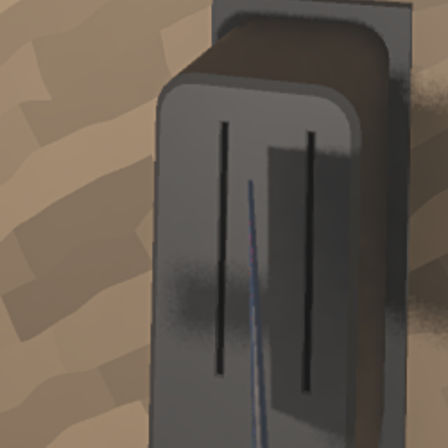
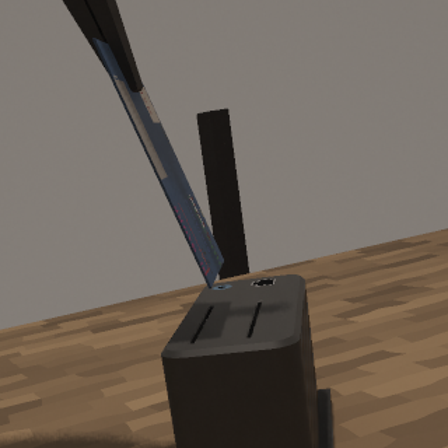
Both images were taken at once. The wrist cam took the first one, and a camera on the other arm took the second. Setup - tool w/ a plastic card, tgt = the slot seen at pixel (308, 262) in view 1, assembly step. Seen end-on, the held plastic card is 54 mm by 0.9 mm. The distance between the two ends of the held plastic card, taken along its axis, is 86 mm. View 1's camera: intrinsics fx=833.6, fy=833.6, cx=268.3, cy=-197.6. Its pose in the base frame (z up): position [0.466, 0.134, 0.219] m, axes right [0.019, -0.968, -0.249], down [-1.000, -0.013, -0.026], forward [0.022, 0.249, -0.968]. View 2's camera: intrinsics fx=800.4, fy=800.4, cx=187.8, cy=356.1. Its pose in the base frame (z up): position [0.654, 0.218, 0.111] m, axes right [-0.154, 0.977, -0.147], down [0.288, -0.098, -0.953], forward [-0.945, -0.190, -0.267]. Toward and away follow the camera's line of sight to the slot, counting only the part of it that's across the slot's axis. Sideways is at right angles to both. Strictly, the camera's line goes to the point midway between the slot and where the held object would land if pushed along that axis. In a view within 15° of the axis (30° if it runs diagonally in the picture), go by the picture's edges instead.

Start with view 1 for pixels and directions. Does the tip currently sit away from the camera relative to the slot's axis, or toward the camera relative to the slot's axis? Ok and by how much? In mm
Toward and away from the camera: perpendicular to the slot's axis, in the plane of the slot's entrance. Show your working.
View 1: tip at [252, 319], slot at [308, 262]
View 2: tip at [217, 273], slot at [202, 323]
Let g be the gap along the axis, d the offset away from view 1's camera, and s the offset to the right in view 1
s ≈ -5.6 mm
In view 1 it looks 13.7 mm out along the axis: 0.49 g + 0.87 d + 0.02 s = 13.7
In view 2 it looks 16.9 mm out along the axis: 0.97 g + 0.19 d + 0.12 s = 16.9
Solving: g = 16.9 mm, d = 6.4 mm
Answer: 6.4 mm away
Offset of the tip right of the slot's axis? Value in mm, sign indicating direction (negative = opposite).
-5.6
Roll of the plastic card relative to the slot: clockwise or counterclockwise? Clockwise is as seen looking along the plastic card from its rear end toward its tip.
Counterclockwise
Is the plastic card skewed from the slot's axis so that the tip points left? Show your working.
Tip at [252, 319]
30 mm back along its center line: [257, 431]
If it were straight, that would be at [202, 427]
The difference has a component of 52.7 px right
At about 6.55 px/mm, that's 52.7 / 6.55 = 8.0 mm
Its rear end leans asin(8.0 / 30) = 15° that way, so its tip points left
Answer: Yes
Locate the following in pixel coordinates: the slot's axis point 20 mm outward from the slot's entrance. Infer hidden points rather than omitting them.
[287, 315]
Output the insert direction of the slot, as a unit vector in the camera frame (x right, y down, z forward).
[0.25, 0.03, 0.97]
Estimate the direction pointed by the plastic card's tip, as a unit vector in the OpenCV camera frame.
[-0.04, 0.03, 1.00]
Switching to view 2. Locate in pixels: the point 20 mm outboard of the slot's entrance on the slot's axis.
[194, 269]
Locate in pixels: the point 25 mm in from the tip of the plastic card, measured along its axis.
[188, 210]
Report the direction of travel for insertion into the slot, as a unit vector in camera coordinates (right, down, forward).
[0.15, 0.95, 0.27]
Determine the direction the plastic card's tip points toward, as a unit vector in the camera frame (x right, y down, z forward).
[0.43, 0.88, 0.20]
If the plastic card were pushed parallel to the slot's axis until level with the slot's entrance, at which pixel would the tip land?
[223, 318]
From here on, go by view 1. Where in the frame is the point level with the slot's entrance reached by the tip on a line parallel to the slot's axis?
[273, 274]
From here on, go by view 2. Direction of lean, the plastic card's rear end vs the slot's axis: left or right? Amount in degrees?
17° left
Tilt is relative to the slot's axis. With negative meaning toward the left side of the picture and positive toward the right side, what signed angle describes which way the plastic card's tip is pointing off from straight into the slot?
+17°
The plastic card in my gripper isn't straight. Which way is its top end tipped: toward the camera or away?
Away from the camera.
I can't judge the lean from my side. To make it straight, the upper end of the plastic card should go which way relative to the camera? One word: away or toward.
toward
